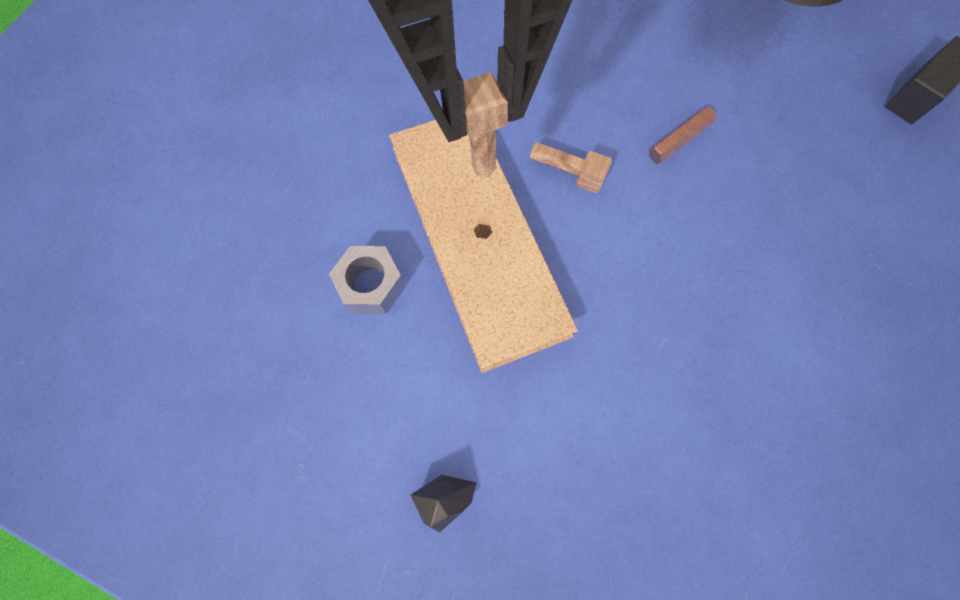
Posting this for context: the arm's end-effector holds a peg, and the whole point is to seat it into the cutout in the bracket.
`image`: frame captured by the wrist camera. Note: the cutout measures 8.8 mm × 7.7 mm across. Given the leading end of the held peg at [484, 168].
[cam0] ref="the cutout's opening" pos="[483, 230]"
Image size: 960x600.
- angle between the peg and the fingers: 2°
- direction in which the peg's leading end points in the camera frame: [0.05, 0.32, 0.94]
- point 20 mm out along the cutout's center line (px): [483, 206]
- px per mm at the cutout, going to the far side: 2.1
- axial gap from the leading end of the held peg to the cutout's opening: 40.7 mm
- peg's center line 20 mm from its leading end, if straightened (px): [484, 130]
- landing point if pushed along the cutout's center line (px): [484, 223]
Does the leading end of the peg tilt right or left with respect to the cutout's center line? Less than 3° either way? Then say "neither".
neither
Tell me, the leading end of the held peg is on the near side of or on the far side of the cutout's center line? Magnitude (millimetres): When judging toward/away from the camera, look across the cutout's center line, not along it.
3.2 mm to the far side
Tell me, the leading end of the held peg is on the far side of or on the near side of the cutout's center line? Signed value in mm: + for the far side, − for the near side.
3.2
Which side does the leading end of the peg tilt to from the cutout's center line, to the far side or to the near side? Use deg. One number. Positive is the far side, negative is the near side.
-1
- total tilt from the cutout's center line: 2°
